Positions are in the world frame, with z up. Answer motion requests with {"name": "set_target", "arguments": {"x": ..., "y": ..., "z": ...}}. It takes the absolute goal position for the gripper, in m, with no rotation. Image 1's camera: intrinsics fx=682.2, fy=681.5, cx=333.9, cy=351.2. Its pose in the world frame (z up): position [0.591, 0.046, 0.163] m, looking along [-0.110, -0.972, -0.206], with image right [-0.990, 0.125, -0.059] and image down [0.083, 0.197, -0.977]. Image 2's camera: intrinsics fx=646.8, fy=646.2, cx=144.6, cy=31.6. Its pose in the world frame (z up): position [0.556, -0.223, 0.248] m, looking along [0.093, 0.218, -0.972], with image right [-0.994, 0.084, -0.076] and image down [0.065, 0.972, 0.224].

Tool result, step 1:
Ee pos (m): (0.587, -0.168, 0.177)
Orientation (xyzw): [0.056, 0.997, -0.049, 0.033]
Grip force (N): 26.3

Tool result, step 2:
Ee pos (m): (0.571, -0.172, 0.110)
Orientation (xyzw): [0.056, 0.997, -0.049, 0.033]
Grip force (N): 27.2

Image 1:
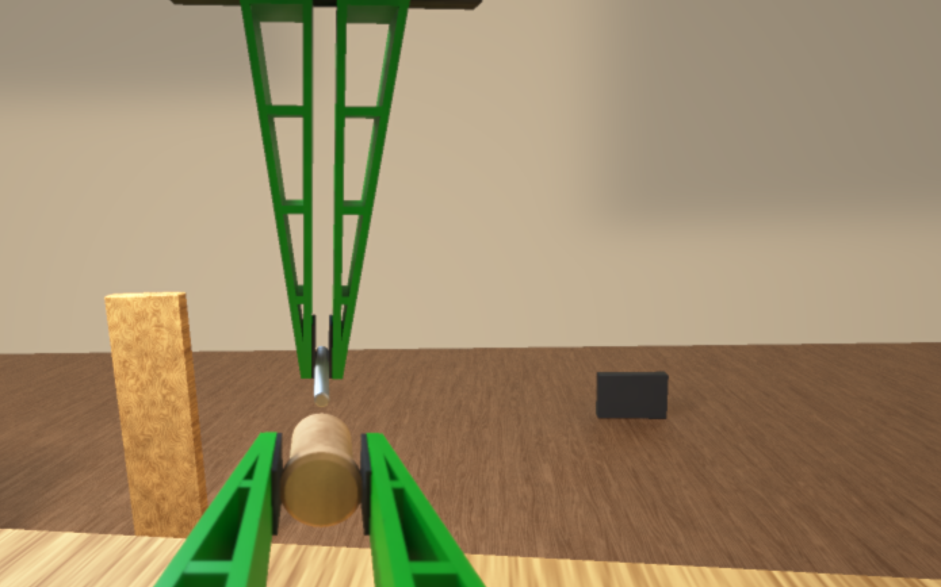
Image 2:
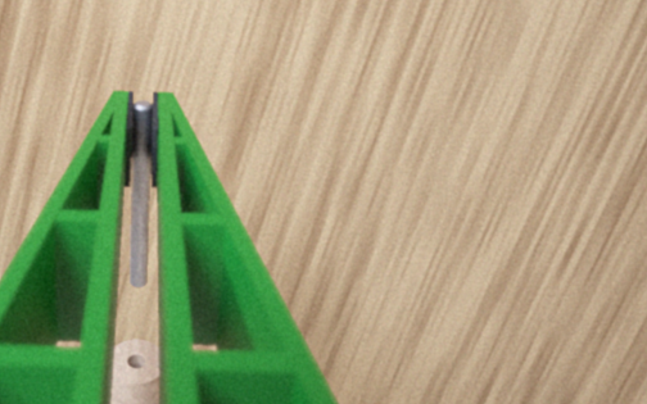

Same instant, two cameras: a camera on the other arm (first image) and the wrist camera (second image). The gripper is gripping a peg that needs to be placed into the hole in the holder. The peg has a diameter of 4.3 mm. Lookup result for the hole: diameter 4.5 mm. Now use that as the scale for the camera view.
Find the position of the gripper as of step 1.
(0.587, -0.168, 0.177)
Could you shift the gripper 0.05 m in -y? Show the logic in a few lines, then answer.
Now at (0.571, -0.172, 0.110)
Move by (0.000, -0.050, 0.000)
x: 0.571 + 0.000 = 0.571
y: -0.172 - 0.050 = -0.222
z: 0.110 + 0.000 = 0.110
Answer: {"name": "set_target", "arguments": {"x": 0.571, "y": -0.222, "z": 0.110}}
